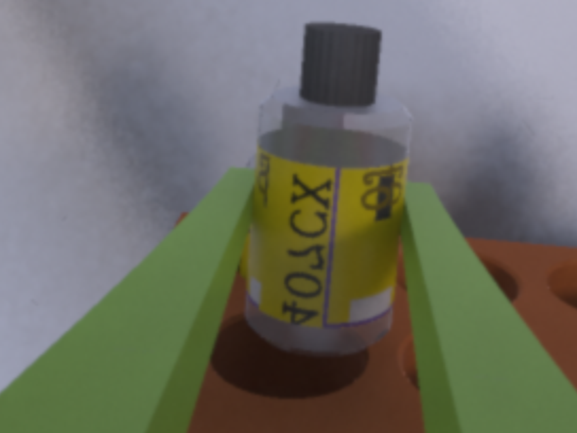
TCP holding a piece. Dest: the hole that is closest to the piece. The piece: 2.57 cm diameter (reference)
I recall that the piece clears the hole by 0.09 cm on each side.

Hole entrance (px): (287, 348)
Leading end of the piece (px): (317, 325)
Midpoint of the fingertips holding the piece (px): (329, 187)
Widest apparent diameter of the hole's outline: 155 px
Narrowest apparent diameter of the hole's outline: 86 px
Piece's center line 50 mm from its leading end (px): (341, 45)
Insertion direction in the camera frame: [-0.10, 0.97, 0.24]
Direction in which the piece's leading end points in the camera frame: [-0.09, 0.98, 0.18]
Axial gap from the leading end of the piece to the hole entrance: 4.8 mm
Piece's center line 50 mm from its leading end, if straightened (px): (343, 49)
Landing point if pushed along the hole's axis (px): (315, 349)

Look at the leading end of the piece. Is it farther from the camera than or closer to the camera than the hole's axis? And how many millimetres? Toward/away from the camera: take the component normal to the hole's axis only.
Farther, 0.5 mm

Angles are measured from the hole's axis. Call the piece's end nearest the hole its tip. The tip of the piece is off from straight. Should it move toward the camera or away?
away

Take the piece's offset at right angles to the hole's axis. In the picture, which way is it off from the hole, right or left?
right
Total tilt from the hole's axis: 3 degrees
